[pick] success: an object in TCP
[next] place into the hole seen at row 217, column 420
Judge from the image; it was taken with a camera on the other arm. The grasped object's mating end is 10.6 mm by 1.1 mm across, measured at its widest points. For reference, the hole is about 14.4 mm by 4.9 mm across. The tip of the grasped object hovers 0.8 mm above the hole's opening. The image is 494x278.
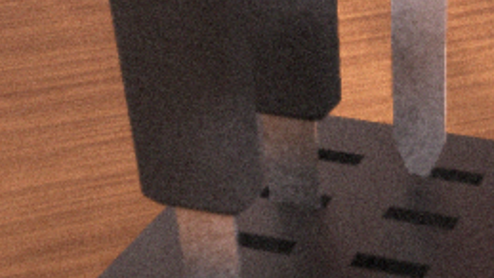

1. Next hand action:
Move the object 0.0156 m nearer to the camera. Then guide it straight in.

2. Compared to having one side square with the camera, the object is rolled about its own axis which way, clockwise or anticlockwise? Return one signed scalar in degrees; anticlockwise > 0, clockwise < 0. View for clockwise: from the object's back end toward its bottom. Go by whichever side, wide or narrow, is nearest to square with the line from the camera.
-19
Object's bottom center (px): (419, 174)
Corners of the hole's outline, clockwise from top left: (389, 205), (459, 217), (452, 230), (381, 218)
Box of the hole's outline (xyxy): [381, 205, 459, 230]
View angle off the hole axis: 60°
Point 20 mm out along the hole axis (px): (420, 121)
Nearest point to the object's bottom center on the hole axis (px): (420, 214)
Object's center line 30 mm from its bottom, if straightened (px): (418, 29)
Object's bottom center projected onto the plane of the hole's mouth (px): (419, 178)
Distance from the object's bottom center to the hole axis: 0.0156 m
